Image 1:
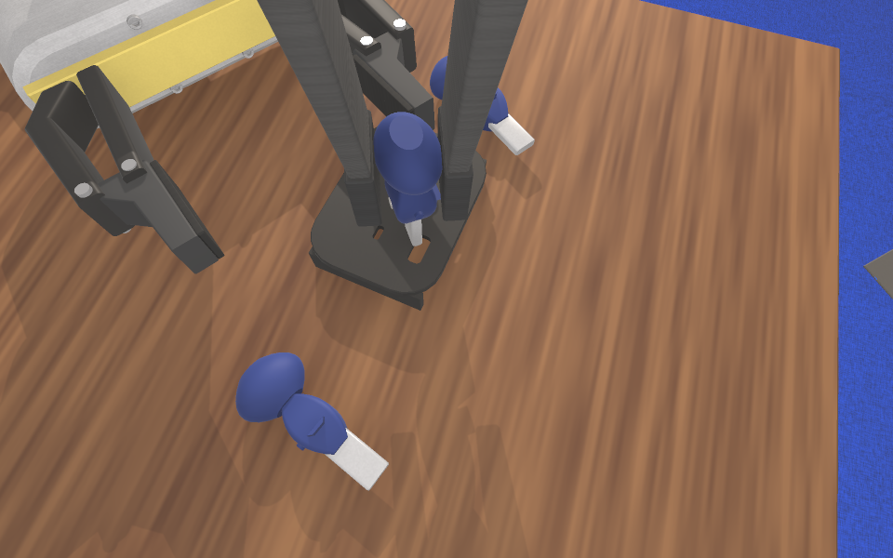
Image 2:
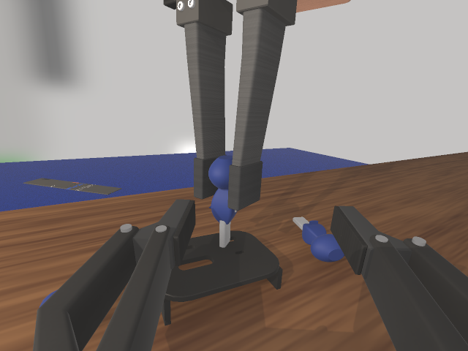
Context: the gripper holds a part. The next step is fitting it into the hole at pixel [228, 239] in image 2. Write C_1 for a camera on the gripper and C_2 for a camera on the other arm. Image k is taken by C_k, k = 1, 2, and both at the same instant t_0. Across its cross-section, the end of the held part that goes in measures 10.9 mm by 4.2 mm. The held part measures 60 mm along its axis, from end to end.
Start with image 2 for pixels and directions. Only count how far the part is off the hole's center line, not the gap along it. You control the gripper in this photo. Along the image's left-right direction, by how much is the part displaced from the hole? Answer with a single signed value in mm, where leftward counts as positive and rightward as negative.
+2 mm
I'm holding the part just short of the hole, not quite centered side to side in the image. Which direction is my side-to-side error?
Leftward.
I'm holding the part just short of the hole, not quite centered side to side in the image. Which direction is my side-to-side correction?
Rightward.
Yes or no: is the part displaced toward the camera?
Yes
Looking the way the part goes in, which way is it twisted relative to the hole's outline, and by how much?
Counterclockwise, 43.5°
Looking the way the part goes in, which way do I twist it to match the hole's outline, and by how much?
Clockwise, 43.5°
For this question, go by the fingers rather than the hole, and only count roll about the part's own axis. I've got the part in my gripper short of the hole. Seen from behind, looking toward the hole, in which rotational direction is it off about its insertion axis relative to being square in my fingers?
Counter-clockwise
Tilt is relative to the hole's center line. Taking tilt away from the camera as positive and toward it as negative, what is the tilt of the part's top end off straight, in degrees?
-1.5°
